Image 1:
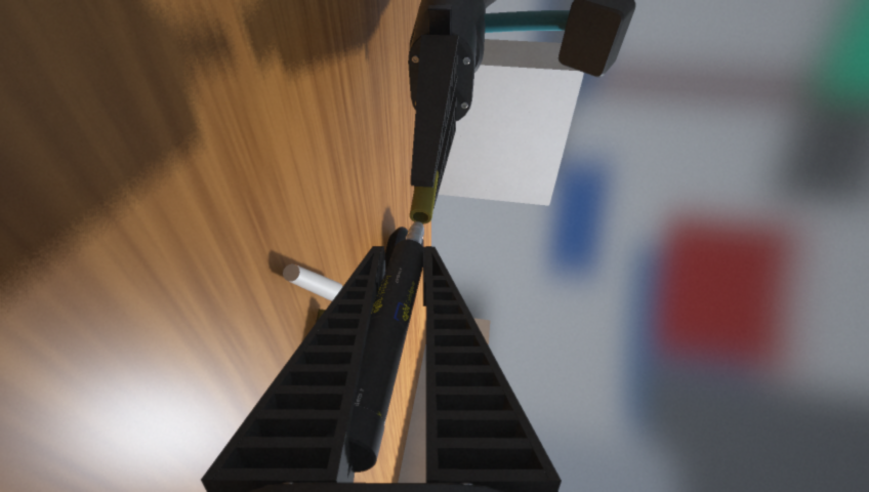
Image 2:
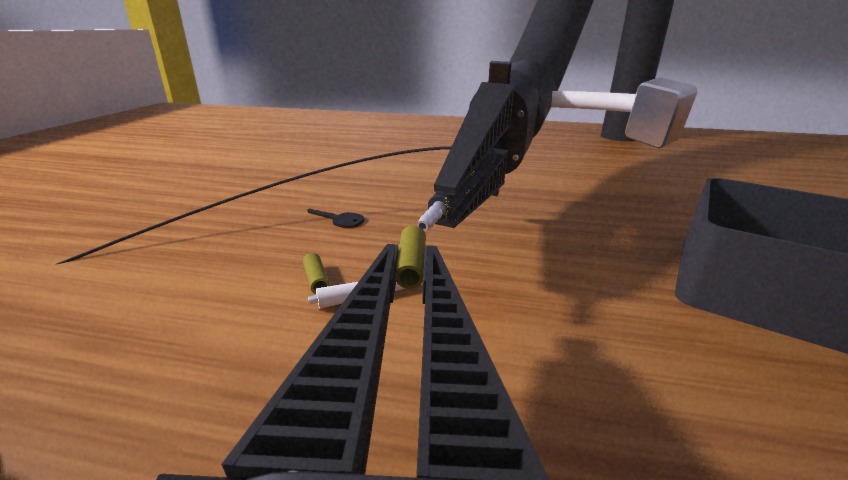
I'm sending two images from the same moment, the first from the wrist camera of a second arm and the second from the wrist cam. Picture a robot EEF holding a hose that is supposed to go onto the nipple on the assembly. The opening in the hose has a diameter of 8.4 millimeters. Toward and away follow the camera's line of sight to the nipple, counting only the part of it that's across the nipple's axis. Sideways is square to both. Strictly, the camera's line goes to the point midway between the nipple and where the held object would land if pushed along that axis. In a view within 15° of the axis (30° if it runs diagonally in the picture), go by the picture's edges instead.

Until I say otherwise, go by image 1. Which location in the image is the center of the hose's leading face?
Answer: [420, 217]

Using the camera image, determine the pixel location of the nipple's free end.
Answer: [417, 227]

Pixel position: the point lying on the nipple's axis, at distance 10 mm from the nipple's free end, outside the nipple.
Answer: [420, 217]

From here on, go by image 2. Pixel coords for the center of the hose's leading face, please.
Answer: [413, 236]

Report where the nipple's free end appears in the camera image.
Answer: [422, 226]

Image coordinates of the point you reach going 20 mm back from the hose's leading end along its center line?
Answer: [411, 259]

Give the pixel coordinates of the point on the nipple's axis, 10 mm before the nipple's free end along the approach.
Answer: [414, 235]

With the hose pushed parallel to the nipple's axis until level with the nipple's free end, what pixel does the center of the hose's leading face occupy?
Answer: [422, 226]

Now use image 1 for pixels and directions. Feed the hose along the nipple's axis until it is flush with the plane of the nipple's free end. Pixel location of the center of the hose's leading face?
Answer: [417, 227]

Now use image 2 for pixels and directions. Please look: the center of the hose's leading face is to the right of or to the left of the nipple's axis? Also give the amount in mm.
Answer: 0.0 mm

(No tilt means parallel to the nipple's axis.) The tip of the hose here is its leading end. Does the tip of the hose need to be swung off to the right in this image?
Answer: Yes.

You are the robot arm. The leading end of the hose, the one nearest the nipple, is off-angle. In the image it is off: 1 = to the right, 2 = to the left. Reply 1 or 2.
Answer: 2

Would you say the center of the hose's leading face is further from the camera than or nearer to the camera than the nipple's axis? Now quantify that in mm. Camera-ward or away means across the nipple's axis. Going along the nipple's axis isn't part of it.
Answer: 0.1 mm further

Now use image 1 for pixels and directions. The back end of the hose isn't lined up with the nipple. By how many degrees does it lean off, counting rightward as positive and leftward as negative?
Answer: -6.1°

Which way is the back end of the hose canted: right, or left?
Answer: It's canted left.
